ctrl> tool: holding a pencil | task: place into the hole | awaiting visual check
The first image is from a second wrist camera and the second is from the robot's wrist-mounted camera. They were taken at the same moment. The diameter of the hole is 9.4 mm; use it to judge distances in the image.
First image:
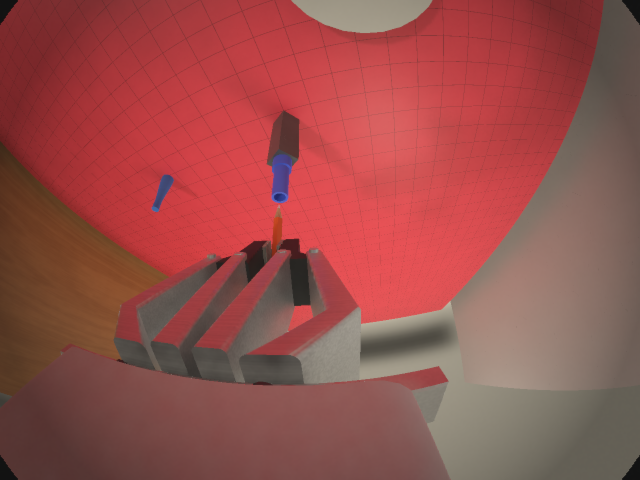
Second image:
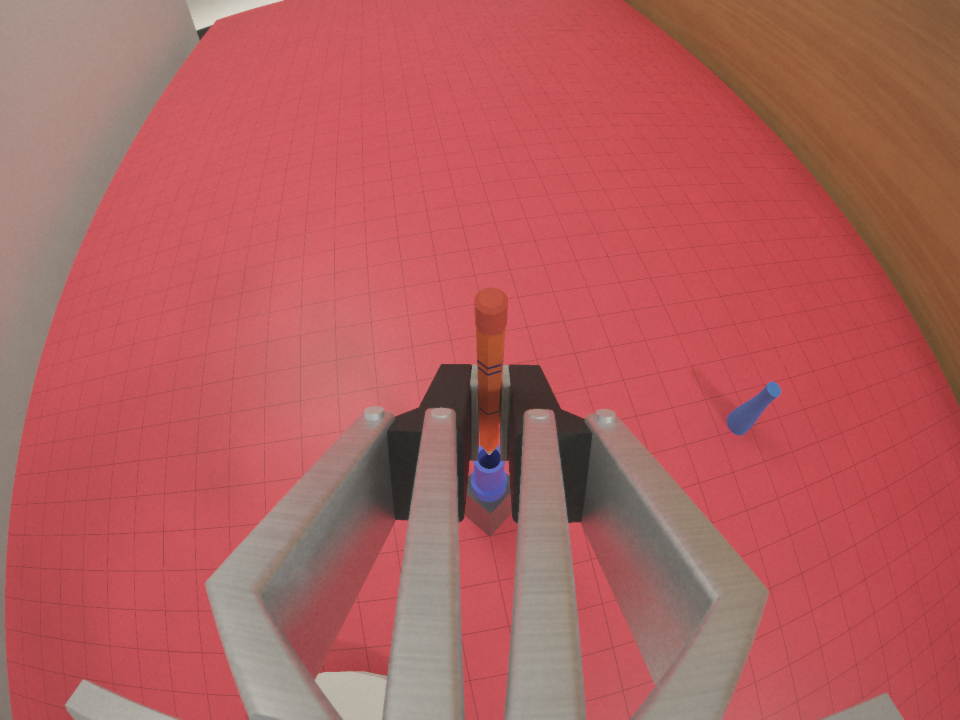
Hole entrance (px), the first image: [279, 197]
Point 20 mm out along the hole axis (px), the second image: [489, 440]
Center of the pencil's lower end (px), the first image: [278, 205]
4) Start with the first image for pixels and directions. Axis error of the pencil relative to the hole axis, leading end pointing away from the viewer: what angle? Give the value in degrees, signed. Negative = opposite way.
0
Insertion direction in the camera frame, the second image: [0.01, 0.50, 0.86]
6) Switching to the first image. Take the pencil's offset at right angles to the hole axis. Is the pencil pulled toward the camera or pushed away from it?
pulled
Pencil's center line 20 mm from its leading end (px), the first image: [277, 227]
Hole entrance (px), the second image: [489, 457]
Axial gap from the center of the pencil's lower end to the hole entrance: 0.91 cm
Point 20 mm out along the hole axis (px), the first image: [278, 218]
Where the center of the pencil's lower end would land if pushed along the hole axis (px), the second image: [489, 461]
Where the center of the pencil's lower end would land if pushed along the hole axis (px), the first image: [279, 196]
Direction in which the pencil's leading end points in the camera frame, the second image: [0.01, 0.50, 0.86]
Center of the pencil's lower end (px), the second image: [489, 454]
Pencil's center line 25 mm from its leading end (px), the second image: [489, 430]
